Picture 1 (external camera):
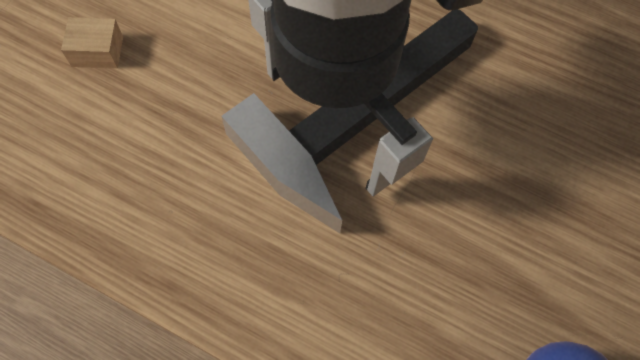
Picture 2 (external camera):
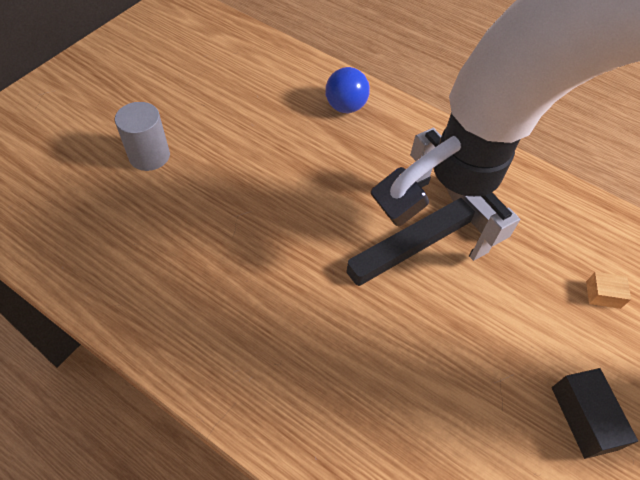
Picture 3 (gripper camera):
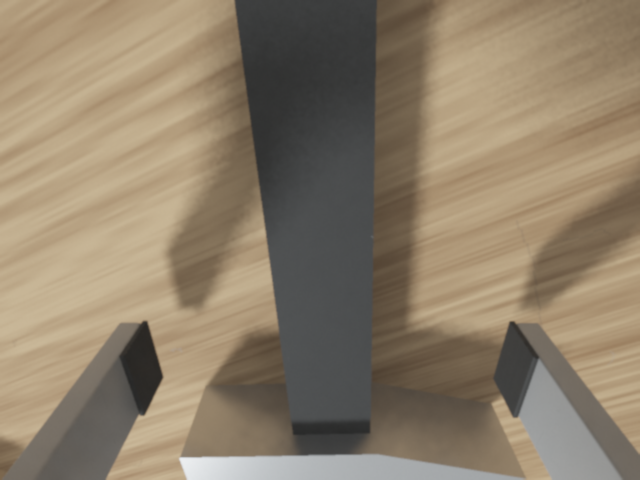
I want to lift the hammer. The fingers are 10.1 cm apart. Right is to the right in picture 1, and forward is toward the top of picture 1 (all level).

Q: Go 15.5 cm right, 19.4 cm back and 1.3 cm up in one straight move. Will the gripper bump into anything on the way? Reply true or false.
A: true
